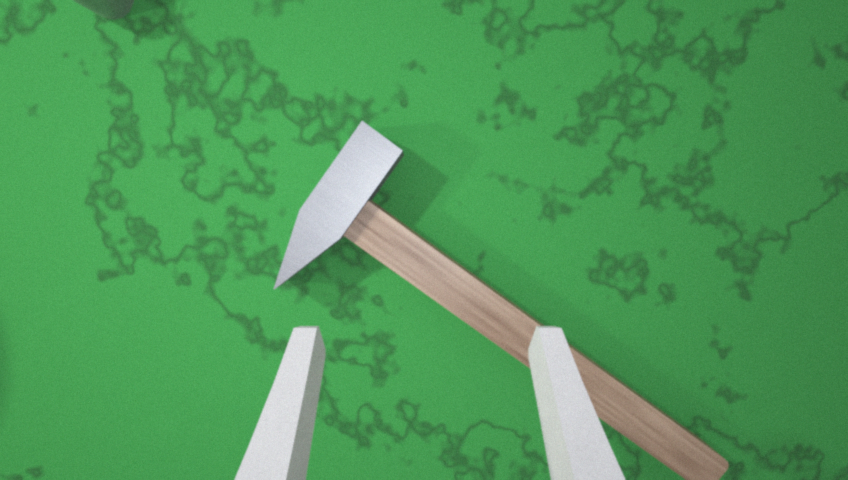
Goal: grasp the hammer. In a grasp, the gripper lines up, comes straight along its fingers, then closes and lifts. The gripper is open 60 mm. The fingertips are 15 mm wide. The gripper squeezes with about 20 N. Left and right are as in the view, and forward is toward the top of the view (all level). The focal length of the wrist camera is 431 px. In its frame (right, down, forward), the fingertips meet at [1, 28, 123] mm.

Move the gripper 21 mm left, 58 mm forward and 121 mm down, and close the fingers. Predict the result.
A finger hits the hammer on the way in.

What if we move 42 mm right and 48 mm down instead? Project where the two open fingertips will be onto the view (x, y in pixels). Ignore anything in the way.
[454, 297] and [605, 298]

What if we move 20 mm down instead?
[335, 318] and [516, 318]
